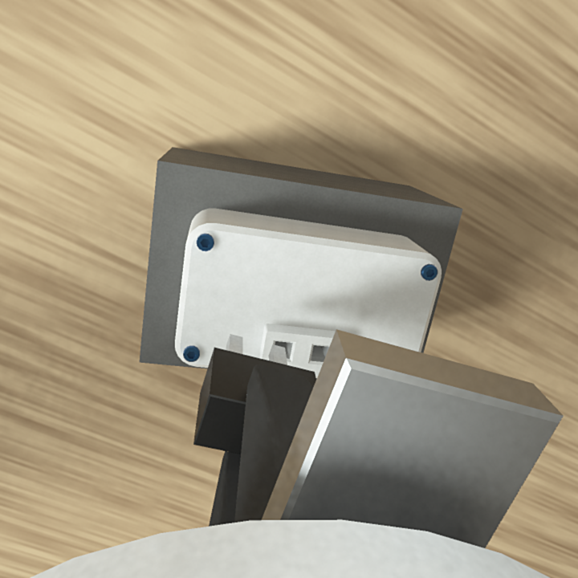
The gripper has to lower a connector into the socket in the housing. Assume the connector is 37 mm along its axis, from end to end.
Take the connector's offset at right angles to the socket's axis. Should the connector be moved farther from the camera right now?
Yes
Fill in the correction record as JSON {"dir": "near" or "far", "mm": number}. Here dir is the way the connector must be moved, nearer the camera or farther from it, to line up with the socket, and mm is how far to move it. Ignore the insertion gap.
{"dir": "far", "mm": 12.9}
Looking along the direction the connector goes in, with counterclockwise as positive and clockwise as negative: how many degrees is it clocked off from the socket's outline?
-8°
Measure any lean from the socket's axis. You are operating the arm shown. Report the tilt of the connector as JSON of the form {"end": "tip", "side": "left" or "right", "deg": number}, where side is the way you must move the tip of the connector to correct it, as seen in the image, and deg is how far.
{"end": "tip", "side": "left", "deg": 3}
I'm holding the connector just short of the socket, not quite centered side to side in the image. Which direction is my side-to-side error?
Leftward.
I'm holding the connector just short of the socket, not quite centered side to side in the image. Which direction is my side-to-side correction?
Rightward.
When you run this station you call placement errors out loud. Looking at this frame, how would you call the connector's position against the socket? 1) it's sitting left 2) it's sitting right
1
